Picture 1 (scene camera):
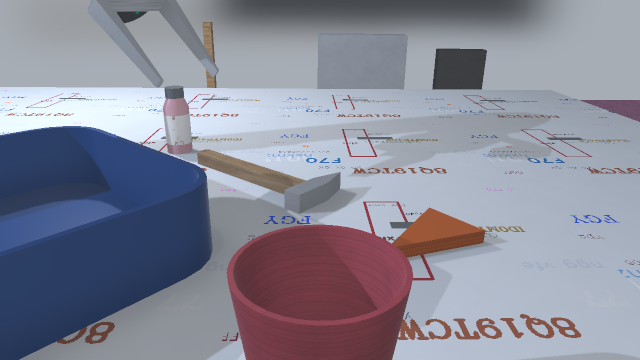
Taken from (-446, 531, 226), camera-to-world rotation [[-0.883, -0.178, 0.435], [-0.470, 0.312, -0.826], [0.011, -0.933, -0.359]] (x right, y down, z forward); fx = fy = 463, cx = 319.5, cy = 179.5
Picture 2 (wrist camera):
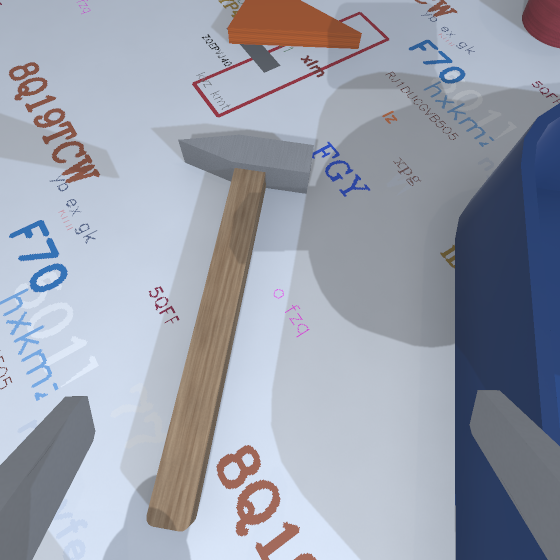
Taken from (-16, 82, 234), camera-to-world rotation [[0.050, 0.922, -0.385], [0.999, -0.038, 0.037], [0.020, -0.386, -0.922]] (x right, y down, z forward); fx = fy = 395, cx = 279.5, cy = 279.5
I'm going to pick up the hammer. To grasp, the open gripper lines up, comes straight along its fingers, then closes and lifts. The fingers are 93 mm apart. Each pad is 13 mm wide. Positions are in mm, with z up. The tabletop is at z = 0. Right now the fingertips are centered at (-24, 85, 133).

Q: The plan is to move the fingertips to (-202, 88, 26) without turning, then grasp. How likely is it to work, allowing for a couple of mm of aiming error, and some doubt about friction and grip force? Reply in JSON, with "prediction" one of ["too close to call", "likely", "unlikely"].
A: {"prediction": "unlikely"}
